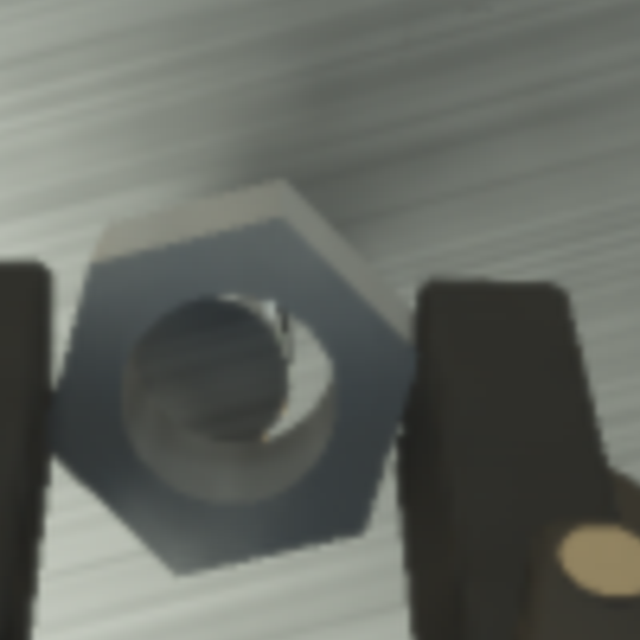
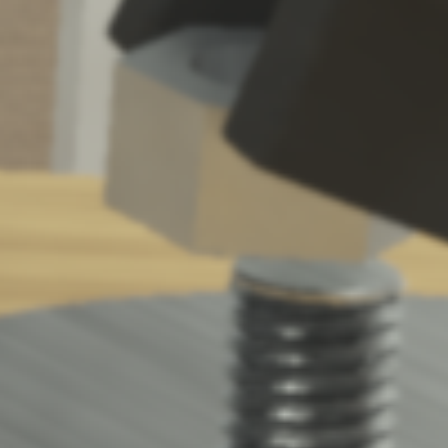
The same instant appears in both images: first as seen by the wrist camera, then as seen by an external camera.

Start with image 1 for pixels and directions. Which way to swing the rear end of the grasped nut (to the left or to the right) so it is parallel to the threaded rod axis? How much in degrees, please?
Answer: right, 3 deg
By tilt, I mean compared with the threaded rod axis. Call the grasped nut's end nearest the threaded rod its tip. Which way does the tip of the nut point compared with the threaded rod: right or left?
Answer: Right
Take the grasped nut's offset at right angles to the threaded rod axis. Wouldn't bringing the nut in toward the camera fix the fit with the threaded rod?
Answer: No
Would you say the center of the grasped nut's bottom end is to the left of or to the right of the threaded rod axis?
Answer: right
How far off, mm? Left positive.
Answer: -2.1 mm
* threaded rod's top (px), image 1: (203, 378)
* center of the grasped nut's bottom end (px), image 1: (235, 347)
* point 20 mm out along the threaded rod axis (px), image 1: (204, 493)
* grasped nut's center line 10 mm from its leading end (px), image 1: (228, 399)
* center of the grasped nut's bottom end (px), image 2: (268, 216)
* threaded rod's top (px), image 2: (317, 268)
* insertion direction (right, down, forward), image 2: [-0.03, 0.96, 0.27]
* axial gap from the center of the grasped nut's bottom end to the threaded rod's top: 3.1 mm
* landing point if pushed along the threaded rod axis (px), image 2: (265, 261)
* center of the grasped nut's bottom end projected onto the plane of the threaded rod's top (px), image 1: (234, 333)
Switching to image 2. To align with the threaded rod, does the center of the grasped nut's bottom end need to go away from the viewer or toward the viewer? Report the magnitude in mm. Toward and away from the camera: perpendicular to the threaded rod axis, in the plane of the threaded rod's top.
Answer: toward, 0.8 mm
